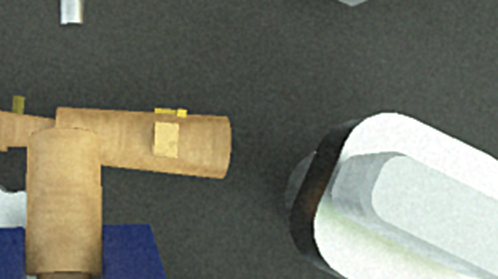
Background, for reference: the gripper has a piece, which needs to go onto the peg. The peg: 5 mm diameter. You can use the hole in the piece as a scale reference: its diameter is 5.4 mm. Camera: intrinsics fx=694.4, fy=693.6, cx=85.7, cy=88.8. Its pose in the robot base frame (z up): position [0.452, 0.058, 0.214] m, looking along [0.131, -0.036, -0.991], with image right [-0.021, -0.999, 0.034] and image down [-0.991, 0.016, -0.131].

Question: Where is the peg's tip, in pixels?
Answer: (72, 25)

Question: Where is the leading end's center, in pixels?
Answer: (63, 136)

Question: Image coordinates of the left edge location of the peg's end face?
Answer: (58, 25)

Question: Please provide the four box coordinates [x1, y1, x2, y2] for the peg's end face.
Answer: [59, 22, 85, 28]

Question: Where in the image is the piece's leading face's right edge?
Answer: (99, 136)

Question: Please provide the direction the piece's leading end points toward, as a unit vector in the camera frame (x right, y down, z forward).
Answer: [-0.01, -0.94, 0.34]

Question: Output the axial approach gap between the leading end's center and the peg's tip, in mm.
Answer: 21.3 mm

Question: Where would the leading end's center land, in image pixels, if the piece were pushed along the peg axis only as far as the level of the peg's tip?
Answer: (61, 25)

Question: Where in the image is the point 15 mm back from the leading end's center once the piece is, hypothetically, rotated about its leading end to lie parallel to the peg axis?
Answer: (65, 218)

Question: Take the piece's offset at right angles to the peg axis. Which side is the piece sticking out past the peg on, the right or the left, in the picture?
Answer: left

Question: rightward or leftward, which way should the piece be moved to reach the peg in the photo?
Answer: rightward

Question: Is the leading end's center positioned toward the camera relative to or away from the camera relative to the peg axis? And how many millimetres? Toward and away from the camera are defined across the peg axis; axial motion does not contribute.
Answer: Toward, 0.4 mm

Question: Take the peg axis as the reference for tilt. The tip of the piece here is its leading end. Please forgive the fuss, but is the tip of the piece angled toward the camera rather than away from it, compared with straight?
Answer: No

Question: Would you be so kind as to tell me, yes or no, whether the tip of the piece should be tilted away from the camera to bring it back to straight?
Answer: No

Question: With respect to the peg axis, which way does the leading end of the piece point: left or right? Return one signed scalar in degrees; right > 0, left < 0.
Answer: 0.8

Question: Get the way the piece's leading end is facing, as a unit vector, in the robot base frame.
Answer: [0.98, -0.02, -0.21]

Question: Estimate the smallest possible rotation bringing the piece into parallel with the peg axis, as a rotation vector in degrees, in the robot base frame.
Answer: [0, -12, 1]

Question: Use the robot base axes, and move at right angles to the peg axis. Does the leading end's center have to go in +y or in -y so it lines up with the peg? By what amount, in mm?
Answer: -y, 1.9 mm

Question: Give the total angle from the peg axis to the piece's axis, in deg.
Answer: 12.1 degrees
